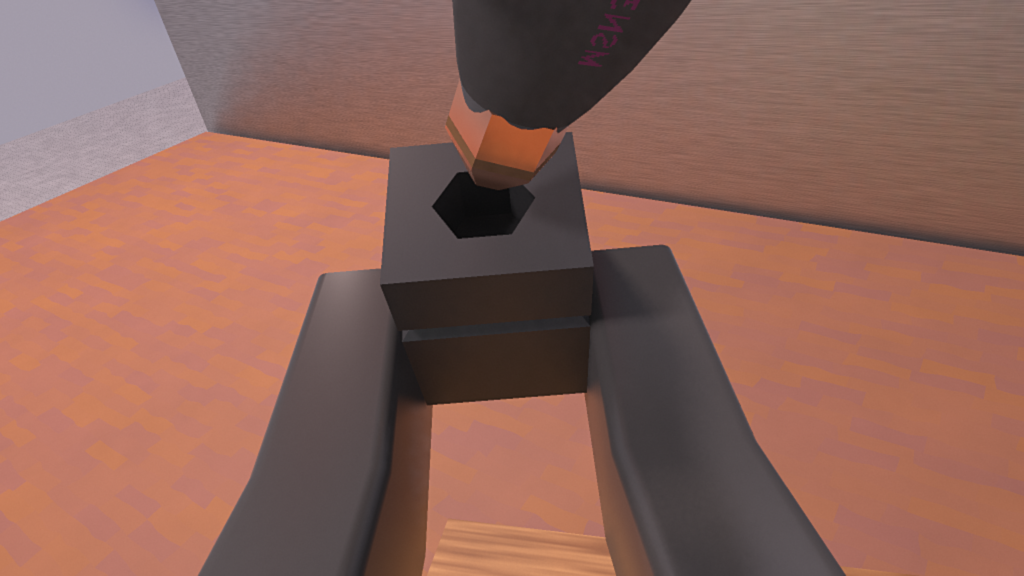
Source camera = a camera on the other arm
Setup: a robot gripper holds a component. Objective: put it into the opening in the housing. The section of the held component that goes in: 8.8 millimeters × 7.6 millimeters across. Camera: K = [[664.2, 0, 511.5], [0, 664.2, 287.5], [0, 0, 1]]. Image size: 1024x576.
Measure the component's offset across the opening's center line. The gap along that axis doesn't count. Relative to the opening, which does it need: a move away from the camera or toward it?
away

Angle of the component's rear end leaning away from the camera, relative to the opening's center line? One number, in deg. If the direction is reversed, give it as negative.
-4

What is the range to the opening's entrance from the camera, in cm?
5.8 cm

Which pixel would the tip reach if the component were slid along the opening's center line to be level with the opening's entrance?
[492, 206]

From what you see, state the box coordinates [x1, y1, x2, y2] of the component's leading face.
[467, 157, 508, 189]

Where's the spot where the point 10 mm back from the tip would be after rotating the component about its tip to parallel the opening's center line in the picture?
[474, 68]

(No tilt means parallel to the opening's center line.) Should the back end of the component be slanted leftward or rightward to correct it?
It should be slanted leftward.

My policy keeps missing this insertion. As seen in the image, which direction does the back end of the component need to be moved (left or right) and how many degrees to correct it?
Left, 21 degrees

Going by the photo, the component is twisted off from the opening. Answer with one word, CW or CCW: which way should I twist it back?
CCW

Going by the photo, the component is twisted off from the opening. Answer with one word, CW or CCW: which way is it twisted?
CW

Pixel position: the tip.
[488, 173]

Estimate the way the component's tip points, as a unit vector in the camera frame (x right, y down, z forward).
[-0.30, 0.54, 0.78]

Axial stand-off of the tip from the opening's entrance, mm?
4.0 mm

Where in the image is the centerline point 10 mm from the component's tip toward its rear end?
[527, 75]

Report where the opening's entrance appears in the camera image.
[483, 202]

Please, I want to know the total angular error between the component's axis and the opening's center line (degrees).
21
